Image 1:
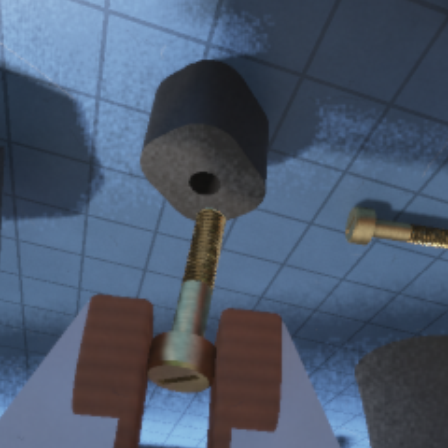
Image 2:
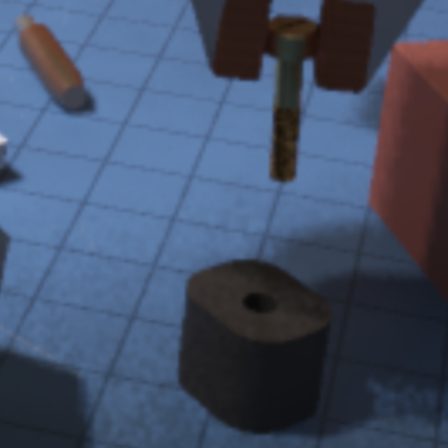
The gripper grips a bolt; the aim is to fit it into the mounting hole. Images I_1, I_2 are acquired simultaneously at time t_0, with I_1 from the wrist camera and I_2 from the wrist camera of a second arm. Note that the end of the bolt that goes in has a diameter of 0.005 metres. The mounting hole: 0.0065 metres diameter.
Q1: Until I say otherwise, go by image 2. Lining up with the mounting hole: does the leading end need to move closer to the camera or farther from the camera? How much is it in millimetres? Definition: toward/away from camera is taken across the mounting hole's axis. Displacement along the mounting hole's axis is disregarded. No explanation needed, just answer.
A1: 12 mm closer
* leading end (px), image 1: (211, 218)
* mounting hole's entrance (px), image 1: (204, 183)
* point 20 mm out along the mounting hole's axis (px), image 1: (193, 262)
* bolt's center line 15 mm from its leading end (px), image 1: (196, 292)
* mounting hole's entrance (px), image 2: (260, 303)
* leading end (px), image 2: (282, 176)
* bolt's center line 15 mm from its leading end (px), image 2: (287, 101)
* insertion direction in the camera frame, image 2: [-0.06, 0.90, 0.43]
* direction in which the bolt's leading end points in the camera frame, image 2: [0.00, 0.90, 0.43]
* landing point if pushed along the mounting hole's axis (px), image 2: (270, 269)
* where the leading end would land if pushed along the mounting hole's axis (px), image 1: (221, 139)
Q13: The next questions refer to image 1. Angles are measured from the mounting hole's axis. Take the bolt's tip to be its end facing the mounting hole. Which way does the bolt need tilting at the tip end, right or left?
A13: Left
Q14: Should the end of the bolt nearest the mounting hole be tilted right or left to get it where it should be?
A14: left
